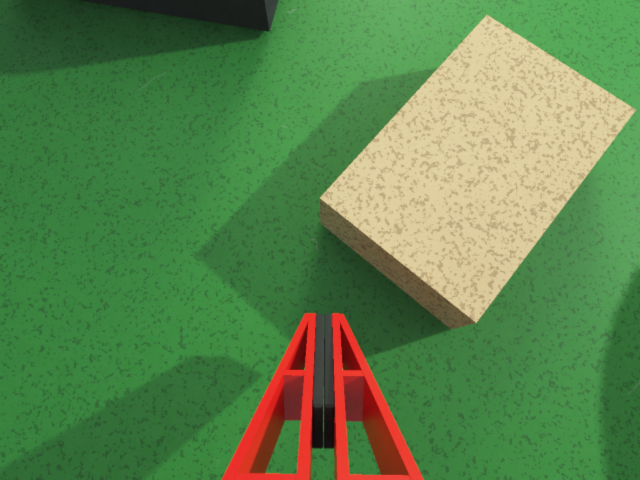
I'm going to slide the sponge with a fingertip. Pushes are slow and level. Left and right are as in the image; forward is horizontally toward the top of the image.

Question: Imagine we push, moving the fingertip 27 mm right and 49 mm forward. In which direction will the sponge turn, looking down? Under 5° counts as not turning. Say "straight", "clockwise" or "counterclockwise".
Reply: clockwise

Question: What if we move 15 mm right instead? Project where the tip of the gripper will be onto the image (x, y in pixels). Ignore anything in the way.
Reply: (372, 331)

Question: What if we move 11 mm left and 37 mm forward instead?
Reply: (289, 217)

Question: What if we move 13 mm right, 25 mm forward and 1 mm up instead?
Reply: (364, 250)
